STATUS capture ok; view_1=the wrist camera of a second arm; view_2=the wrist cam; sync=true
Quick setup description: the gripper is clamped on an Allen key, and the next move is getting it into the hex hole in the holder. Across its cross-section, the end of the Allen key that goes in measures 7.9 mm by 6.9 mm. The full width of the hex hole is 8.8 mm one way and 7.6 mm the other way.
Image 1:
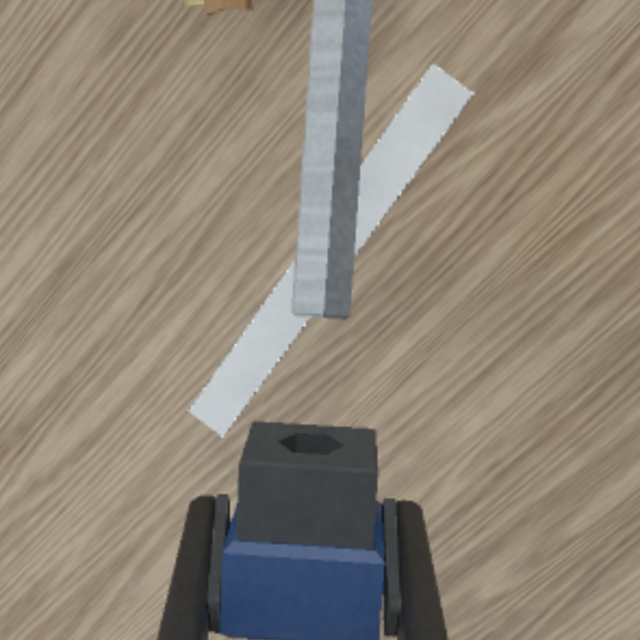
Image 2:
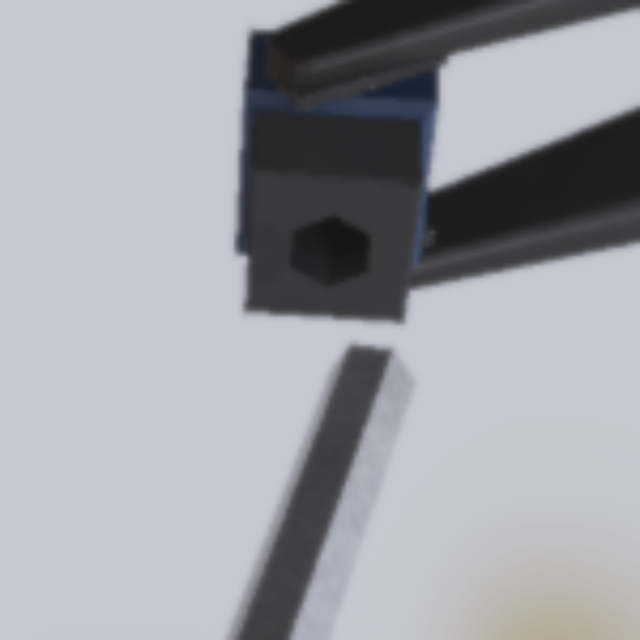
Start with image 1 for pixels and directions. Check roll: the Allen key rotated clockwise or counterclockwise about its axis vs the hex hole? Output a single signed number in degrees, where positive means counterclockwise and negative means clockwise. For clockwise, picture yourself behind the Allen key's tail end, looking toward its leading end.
-23

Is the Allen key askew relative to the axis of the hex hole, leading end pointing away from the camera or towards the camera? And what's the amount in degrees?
towards, 13°

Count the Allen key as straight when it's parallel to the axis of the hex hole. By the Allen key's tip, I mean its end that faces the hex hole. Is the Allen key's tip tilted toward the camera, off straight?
Yes.

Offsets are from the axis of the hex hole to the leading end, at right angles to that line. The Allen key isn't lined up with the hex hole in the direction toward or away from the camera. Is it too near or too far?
Too near

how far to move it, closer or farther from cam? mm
farther, 4.3 mm

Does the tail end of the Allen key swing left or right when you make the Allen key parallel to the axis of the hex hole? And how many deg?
left, 1°
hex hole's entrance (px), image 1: x=311, y=443
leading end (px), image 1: x=320, y=317
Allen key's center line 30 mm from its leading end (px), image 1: x=337, y=70
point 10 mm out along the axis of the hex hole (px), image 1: x=315, y=369
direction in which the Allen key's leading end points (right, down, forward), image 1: [-0.07, 1.00, 0.02]
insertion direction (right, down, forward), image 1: [-0.05, 0.97, 0.24]
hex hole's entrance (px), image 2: x=330, y=251
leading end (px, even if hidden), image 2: x=374, y=373
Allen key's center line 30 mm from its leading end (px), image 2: x=289, y=607
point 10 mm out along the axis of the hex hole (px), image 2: x=328, y=317
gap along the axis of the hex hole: 17.8 mm
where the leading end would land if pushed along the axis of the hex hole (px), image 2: x=375, y=251
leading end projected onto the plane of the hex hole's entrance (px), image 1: x=312, y=455
